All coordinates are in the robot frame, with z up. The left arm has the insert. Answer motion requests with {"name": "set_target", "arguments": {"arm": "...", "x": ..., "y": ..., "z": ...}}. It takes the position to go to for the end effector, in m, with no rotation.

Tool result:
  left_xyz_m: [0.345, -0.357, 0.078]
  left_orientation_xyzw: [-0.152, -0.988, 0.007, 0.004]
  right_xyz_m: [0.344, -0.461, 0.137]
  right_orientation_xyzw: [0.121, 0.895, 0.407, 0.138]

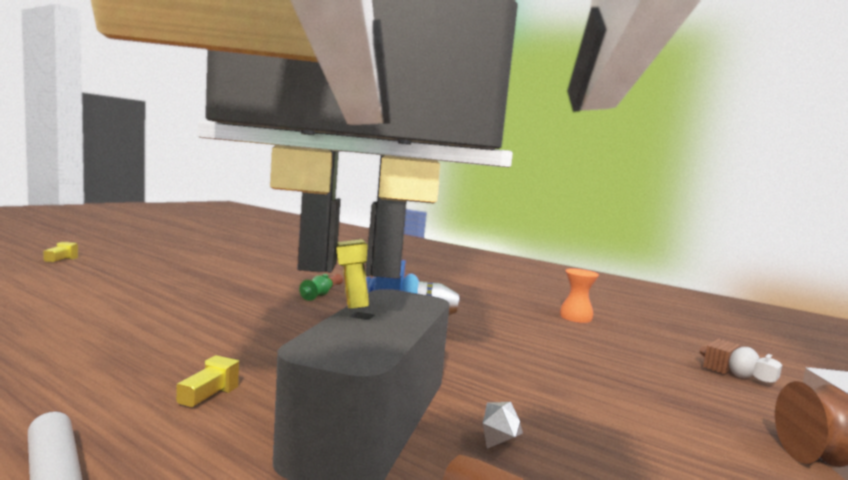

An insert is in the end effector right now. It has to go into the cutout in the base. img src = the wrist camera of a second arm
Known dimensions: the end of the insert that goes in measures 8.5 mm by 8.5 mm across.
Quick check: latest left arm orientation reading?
[-0.152, -0.988, 0.007, 0.004]
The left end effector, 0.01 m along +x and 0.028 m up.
{"name": "set_target", "arguments": {"arm": "left", "x": 0.355, "y": -0.357, "z": 0.106}}
